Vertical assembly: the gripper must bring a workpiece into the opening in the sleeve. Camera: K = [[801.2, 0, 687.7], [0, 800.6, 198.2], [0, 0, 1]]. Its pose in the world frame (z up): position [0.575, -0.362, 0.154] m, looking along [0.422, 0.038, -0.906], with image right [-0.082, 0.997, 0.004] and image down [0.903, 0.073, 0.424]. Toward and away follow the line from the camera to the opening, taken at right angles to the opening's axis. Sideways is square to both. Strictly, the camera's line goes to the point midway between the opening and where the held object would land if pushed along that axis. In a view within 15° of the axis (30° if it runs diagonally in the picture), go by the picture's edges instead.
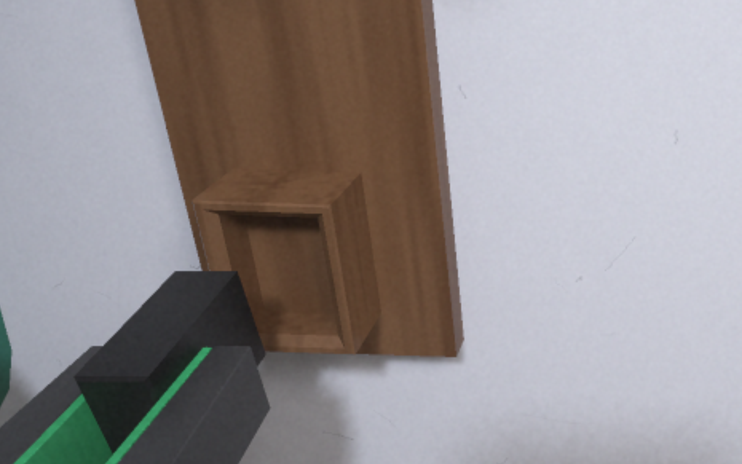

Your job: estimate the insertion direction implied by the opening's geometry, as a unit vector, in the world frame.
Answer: [0.00, 0.00, -1.00]
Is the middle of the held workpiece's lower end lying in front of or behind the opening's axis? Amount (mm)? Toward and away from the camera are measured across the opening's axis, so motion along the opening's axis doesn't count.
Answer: 6 mm behind
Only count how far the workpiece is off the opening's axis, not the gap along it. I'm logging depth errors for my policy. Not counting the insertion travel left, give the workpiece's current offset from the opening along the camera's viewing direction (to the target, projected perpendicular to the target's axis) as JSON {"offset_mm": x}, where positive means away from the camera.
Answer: {"offset_mm": 6}
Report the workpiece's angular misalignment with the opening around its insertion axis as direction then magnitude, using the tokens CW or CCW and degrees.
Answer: CCW 2
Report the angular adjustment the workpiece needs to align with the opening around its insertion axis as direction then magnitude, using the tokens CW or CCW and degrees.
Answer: CW 2
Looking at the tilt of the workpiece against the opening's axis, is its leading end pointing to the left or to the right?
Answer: left
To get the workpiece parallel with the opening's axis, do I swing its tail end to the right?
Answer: no
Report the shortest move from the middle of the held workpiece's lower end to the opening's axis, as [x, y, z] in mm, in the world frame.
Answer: [-2.1, 6.1, 0.0]
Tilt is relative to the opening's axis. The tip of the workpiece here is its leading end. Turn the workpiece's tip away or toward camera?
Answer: away
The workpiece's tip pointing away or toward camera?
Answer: toward
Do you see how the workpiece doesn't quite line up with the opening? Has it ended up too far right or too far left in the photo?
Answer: It's ended up too far left.
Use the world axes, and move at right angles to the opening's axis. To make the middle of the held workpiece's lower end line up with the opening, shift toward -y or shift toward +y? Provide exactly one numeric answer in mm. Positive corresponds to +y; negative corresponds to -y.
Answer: 6
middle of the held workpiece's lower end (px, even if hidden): [223, 312]
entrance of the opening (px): [276, 282]
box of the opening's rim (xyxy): [213, 218, 334, 341]
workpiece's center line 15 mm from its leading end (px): [177, 368]
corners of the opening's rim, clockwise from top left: [213, 218], [313, 222], [334, 341], [241, 338]
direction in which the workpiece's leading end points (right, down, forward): [0.00, -0.50, 0.87]
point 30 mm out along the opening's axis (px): [187, 381]
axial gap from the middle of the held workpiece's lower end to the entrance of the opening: 8 mm
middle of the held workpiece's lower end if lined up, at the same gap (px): [256, 305]
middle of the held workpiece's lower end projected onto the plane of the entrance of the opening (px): [245, 289]
